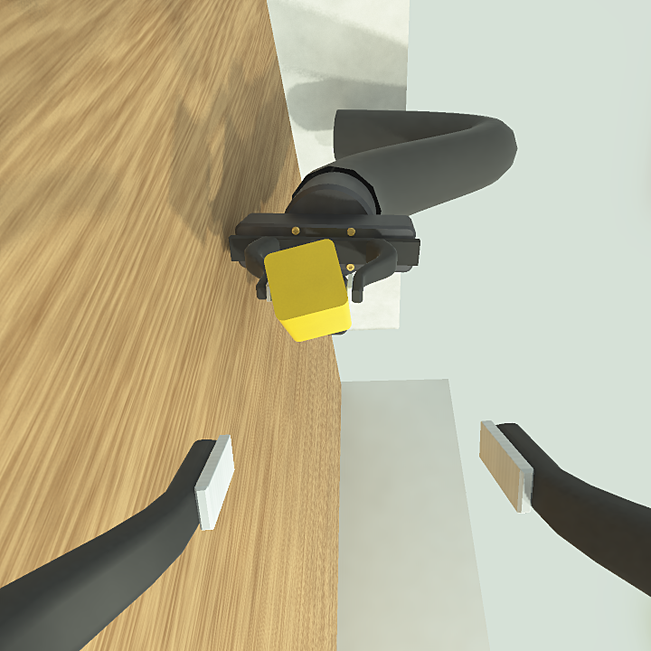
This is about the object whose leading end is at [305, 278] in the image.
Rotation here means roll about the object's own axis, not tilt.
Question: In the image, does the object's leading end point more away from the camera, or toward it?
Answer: Toward
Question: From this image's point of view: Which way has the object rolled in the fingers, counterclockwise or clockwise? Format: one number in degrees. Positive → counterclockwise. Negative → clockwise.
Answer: 17
